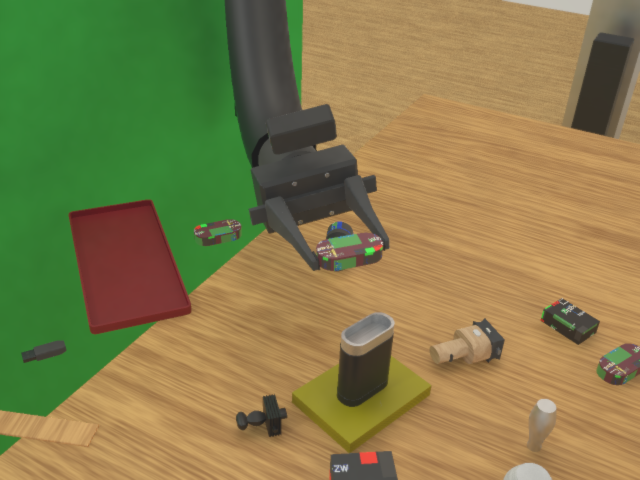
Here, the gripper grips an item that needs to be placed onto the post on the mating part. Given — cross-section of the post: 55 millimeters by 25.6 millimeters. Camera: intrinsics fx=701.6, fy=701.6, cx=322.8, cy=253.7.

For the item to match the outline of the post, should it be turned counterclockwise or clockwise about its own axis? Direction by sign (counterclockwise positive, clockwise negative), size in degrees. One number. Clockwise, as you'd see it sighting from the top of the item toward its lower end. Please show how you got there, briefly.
Across its lower end, its midline runs from (317, 263) to (380, 251)
Matched to the post, that would run from (324, 271) to (373, 244)
So it's rolled about 25° clockwise
Answer: 25
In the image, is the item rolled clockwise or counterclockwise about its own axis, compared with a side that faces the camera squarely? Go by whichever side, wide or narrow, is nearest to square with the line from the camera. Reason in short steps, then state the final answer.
Across its lower end, its midline runs from (317, 263) to (380, 251)
Square to the camera, that would run from (316, 257) to (383, 258)
So it's rolled about 19° counterclockwise
Answer: counterclockwise
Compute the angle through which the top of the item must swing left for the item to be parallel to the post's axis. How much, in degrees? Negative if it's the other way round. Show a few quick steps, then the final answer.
Lower end at (349, 257)
10 mm back along its center line: (349, 248)
If it were straight, that would be at (350, 248)
The difference has a component of 0.5 px left
At about 1.13 px/mm, that's 0.5 / 1.13 = 0.4 mm
Its top leans asin(0.4 / 10) = 2° that way, so its lower end points right
Answer: -2
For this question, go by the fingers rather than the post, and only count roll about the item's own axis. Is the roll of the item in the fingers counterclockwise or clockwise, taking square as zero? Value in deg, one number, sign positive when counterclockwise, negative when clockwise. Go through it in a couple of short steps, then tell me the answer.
Across its lower end, its midline runs from (317, 263) to (380, 251)
Square in the fingers, that would run from (317, 264) to (380, 251)
So it's rolled about 2° clockwise
Answer: -2
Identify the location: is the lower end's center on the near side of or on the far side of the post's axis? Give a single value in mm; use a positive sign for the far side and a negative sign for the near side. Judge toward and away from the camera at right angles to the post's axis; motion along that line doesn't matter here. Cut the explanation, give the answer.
38.1
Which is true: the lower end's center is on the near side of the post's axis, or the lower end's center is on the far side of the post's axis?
far side
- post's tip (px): (368, 328)
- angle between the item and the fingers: 92 deg
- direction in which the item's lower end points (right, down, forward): [0.01, 0.81, 0.59]
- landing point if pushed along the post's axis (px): (346, 299)
